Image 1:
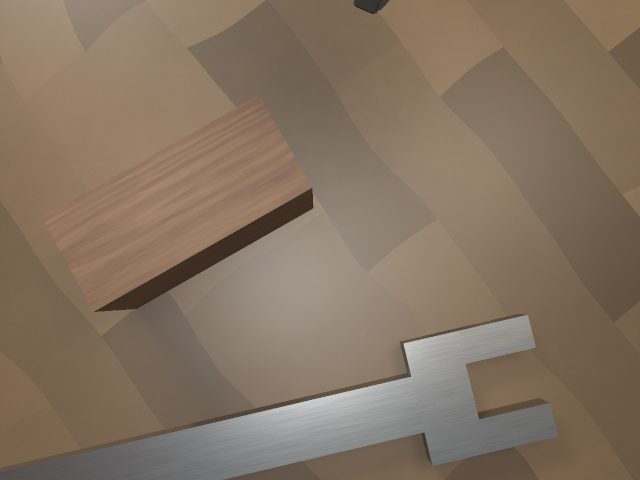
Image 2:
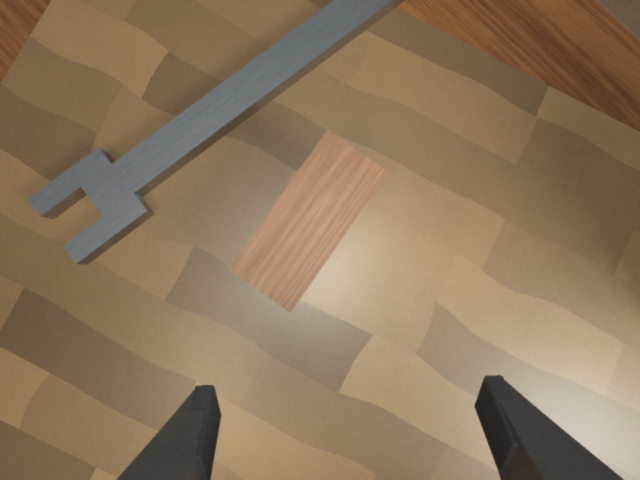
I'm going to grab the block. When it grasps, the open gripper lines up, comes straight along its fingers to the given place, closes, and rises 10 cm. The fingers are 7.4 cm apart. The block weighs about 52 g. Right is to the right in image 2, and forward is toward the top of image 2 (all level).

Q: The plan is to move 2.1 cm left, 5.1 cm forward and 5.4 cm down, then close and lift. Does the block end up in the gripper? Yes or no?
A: Yes

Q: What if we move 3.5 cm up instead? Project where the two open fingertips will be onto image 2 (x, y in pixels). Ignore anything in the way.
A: (180, 451) and (546, 437)

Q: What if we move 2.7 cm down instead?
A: (235, 377) and (448, 370)

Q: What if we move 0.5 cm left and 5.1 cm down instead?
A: (233, 363) and (417, 357)

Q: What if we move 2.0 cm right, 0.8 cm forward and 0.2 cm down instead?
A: (289, 370) and (541, 362)
